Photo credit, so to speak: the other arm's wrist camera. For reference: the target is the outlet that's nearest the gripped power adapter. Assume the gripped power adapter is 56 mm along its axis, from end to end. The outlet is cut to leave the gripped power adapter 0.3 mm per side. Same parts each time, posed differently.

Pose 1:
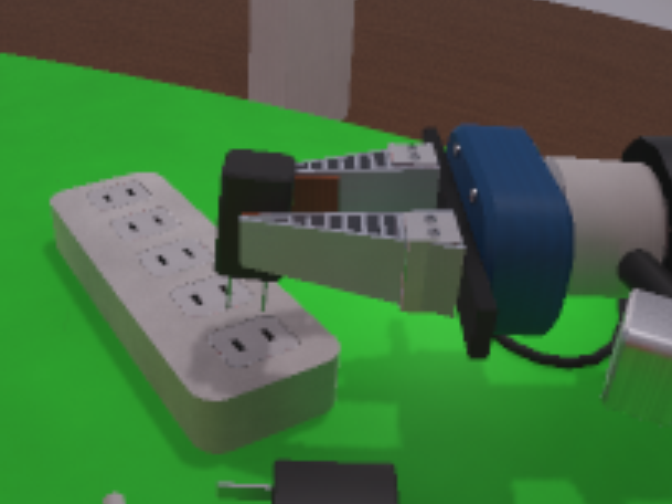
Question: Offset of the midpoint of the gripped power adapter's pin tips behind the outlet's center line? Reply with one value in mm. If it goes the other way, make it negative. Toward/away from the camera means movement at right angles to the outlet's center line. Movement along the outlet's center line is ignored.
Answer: +4

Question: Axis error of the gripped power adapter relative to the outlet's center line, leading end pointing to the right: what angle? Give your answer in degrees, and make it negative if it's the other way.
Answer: -5
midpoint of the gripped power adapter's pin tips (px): (245, 306)
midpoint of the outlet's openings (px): (253, 339)

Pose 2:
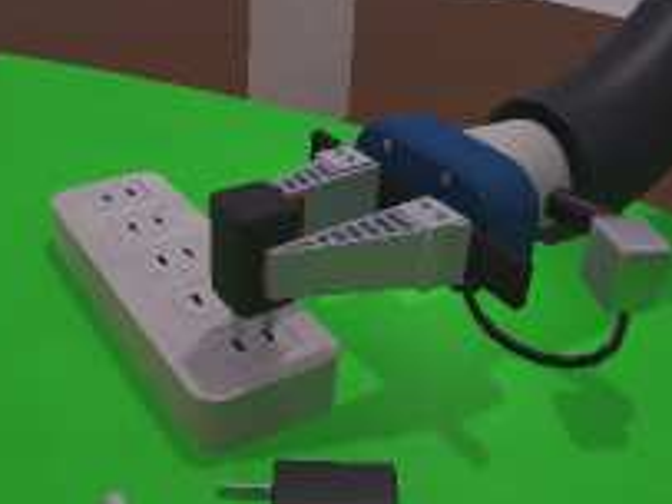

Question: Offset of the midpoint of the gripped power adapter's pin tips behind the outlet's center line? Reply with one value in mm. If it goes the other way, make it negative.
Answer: 0

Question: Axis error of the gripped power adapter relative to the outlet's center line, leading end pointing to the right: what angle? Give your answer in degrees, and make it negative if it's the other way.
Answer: 0
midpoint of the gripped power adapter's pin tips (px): (253, 335)
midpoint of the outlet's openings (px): (253, 339)

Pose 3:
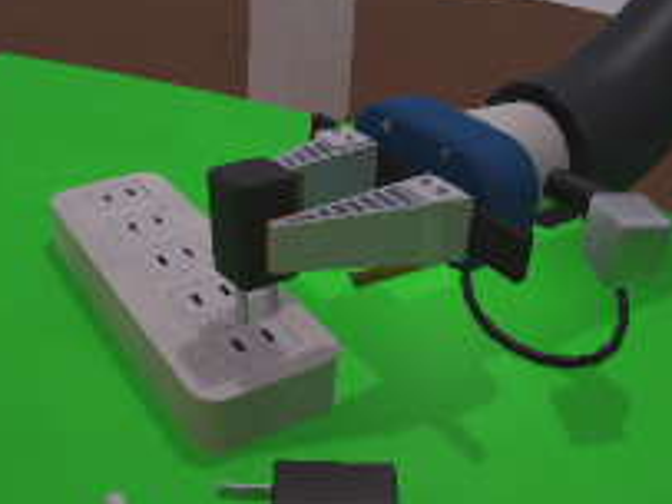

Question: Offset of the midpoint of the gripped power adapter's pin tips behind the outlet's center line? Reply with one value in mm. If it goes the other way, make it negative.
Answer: +1

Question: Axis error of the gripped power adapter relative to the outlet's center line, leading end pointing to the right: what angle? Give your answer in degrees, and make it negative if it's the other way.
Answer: +3
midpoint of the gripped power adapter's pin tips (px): (258, 316)
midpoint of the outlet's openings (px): (253, 339)

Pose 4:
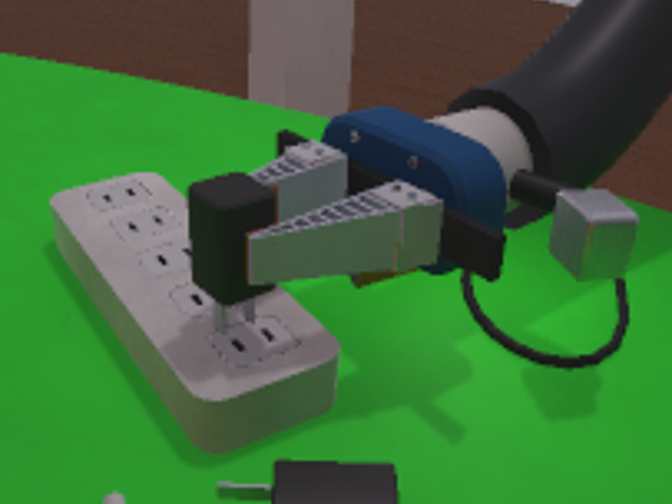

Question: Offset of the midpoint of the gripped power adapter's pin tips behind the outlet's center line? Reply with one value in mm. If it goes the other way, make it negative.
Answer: +5

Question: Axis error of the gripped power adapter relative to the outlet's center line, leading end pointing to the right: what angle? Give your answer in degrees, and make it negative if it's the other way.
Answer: +1
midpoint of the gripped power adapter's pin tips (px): (234, 326)
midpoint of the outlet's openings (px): (253, 339)

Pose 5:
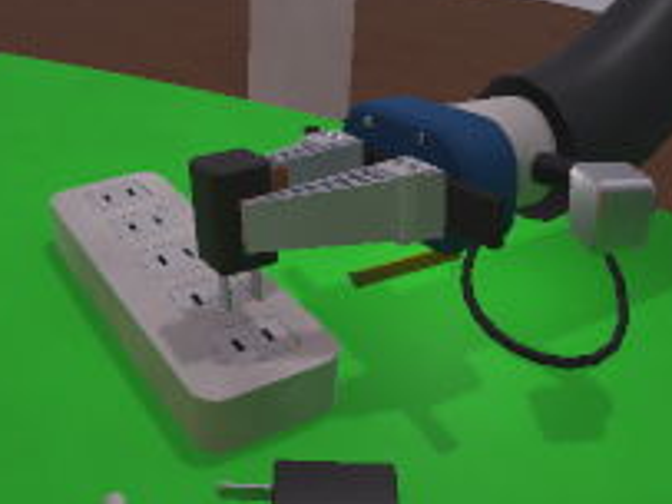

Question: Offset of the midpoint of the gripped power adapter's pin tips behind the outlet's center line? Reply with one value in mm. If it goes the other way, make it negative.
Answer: +11

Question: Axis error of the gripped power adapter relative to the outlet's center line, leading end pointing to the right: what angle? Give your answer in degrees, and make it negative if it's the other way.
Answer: +5
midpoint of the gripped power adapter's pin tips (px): (242, 303)
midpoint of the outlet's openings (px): (253, 339)
